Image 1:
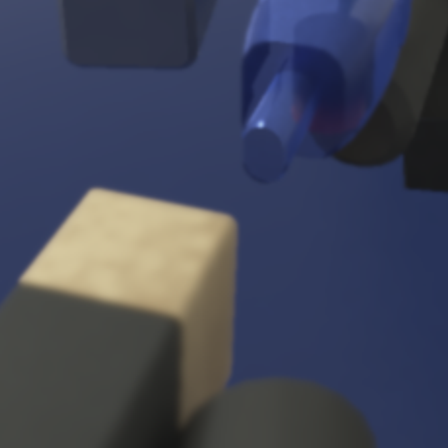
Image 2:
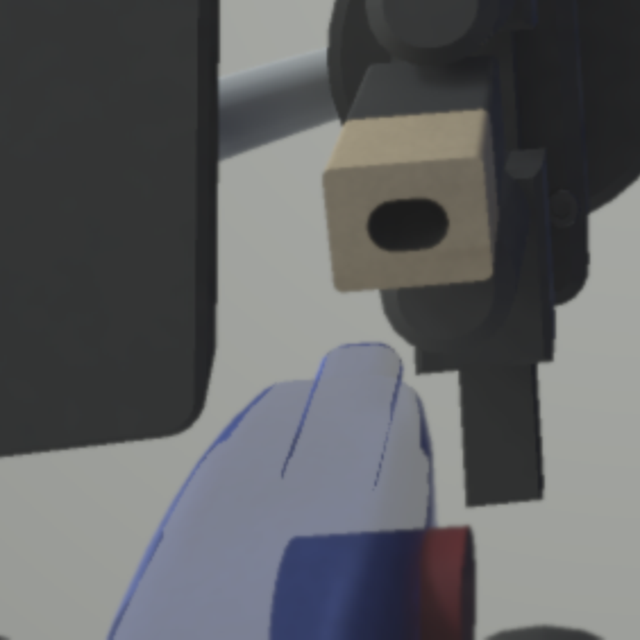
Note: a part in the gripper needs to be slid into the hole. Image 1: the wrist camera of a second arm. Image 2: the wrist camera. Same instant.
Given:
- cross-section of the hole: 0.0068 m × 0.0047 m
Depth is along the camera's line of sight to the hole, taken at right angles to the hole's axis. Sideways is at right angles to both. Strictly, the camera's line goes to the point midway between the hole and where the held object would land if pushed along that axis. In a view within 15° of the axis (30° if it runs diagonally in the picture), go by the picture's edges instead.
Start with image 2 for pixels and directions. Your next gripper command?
Shift the part 0.6 mm to the right and 3.2 mm nearer to the camera. Then push it straight in.
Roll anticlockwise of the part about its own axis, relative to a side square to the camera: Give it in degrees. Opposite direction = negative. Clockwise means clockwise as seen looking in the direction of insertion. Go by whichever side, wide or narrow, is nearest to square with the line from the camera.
18.9
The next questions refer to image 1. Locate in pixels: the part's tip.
(262, 155)
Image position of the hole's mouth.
(159, 284)
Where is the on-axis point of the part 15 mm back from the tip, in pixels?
(310, 66)
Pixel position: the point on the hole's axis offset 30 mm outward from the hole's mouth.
(282, 78)
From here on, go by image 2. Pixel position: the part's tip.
(363, 364)
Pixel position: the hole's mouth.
(408, 225)
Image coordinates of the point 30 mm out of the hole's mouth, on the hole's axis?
(345, 472)
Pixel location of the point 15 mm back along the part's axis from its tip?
(318, 515)
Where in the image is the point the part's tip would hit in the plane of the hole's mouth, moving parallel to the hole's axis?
(391, 257)
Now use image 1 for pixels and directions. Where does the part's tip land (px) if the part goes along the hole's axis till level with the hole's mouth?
(197, 272)
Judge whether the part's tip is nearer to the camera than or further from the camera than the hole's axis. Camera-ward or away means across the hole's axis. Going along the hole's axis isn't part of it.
Nearer
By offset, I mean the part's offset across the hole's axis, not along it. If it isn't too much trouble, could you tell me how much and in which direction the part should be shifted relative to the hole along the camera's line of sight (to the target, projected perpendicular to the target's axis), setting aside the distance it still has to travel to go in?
2.6 mm away from the camera
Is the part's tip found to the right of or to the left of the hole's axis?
Right
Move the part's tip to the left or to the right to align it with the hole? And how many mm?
1.9 mm left
